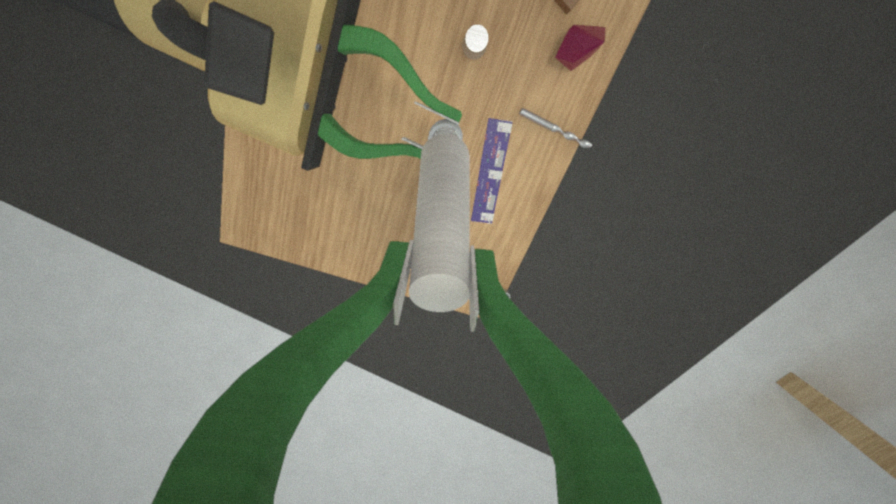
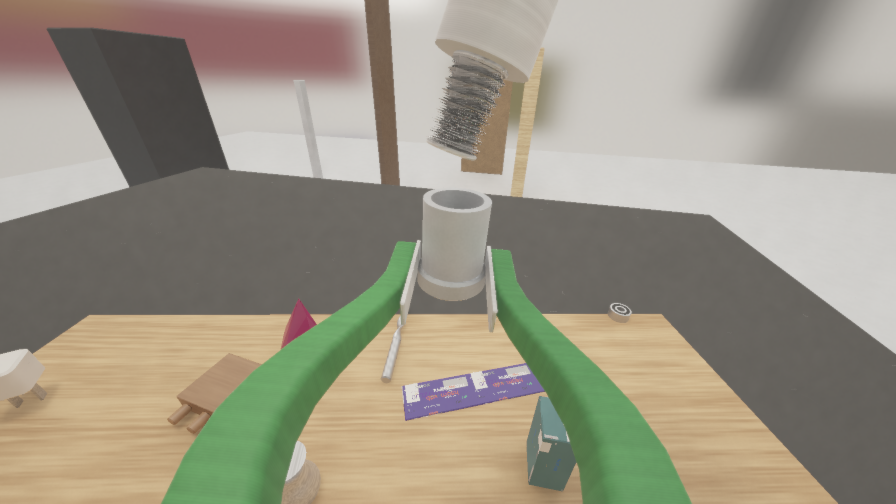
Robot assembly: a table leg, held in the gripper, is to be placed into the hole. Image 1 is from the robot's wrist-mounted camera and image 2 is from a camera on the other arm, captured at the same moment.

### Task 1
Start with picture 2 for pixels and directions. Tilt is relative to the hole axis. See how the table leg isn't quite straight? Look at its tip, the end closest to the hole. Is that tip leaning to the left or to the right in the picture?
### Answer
Left

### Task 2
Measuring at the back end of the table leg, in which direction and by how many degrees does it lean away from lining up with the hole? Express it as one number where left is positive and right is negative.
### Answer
-16°

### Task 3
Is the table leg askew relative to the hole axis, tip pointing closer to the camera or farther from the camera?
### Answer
closer
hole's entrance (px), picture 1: (444, 141)
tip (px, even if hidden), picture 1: (446, 139)
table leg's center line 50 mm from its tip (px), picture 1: (444, 183)
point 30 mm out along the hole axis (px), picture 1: (442, 147)
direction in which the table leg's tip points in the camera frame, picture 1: [0.01, -0.69, 0.72]
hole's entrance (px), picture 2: (457, 198)
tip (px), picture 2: (450, 151)
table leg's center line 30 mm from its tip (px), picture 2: (491, 33)
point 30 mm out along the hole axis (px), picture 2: (466, 90)
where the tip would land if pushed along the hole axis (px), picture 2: (447, 198)
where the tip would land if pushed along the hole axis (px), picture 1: (446, 136)

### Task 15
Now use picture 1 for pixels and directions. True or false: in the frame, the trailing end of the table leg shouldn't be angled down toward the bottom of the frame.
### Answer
True
